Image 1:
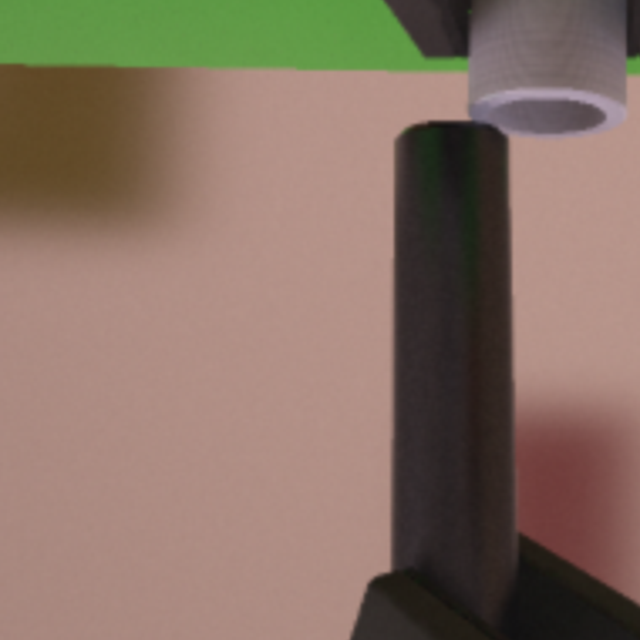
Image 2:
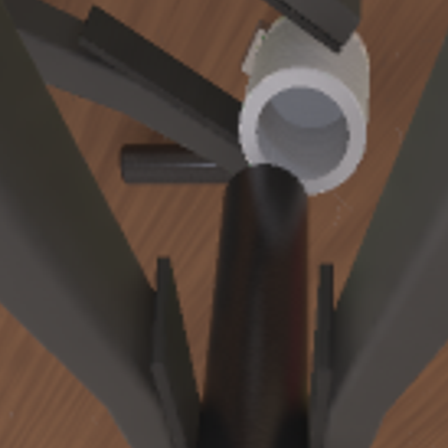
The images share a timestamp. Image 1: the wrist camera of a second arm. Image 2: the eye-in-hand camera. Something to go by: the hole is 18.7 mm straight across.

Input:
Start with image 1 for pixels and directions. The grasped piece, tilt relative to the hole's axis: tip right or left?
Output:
Left
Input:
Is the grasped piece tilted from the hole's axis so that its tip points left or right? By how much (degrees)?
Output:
2.4 deg left
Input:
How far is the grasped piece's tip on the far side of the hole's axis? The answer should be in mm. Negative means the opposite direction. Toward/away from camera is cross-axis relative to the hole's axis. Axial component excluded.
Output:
2
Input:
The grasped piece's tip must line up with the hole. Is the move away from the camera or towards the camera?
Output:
Towards
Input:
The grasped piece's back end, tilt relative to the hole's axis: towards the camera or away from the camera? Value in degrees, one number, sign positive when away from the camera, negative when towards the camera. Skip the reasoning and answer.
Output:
3.3
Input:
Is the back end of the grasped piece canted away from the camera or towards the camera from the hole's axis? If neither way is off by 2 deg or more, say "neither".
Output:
Away
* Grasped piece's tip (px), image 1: (452, 131)
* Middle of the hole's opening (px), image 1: (547, 117)
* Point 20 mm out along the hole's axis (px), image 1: (546, 242)
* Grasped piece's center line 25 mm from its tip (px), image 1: (453, 290)
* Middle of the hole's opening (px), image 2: (302, 135)
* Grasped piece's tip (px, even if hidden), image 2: (266, 201)
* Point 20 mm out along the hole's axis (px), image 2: (294, 189)
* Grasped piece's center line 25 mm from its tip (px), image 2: (262, 273)
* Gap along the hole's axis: 2 mm
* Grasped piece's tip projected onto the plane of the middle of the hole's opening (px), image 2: (267, 196)
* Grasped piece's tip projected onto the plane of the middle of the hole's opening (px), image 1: (453, 118)
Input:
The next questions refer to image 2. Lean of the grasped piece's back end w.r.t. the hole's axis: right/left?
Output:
Right
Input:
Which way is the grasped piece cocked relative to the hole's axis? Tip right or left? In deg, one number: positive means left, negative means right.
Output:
4.0
